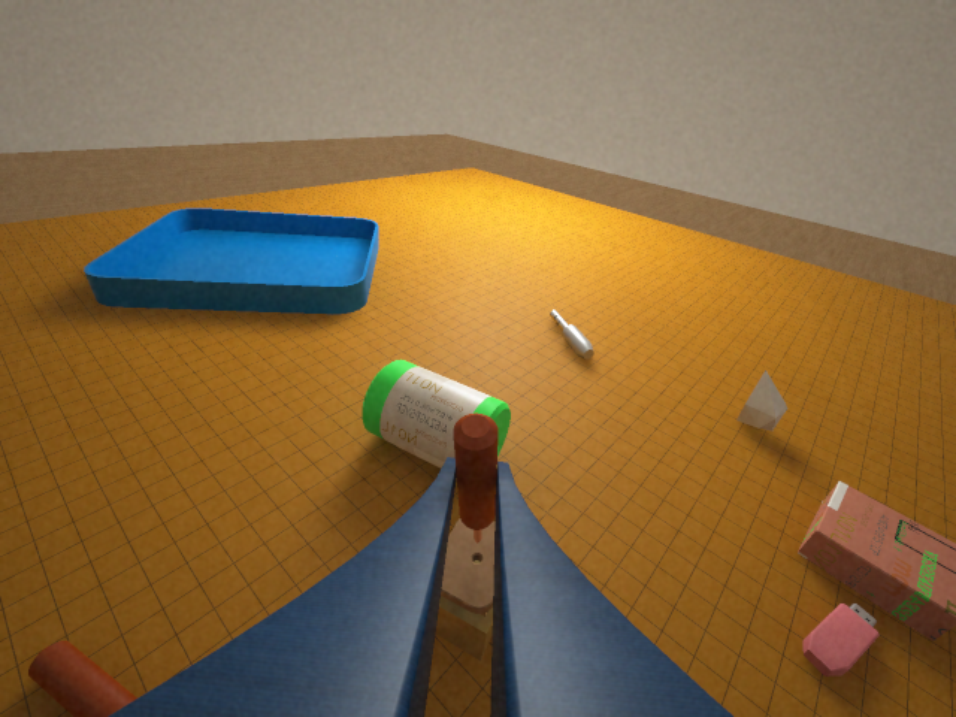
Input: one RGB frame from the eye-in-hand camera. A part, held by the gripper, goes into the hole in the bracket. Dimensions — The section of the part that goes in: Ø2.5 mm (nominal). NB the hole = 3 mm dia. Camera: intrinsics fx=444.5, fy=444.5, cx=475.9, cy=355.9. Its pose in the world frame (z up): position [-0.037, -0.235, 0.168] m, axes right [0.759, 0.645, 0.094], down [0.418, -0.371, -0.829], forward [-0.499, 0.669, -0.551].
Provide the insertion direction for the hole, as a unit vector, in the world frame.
[-0.04, 0.15, -0.99]

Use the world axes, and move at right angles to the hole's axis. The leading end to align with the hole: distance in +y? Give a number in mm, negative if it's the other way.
-3.2

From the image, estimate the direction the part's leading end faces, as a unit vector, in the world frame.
[-0.04, 0.21, -0.98]

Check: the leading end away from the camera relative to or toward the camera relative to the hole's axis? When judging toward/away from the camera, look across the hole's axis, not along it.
away

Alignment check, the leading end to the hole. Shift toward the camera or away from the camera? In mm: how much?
toward, 4.2 mm

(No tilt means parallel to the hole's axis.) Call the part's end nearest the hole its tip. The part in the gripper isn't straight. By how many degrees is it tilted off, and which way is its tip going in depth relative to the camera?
3°, tip away from the camera

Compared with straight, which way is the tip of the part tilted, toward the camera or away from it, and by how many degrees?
Away from the camera, 3°

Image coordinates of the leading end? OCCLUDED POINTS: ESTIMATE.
[477, 542]

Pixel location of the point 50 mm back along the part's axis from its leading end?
[476, 457]

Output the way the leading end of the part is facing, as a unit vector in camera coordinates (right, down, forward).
[0.01, 0.72, 0.70]

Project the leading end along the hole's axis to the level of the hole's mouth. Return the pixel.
[477, 546]

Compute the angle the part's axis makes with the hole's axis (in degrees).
3°
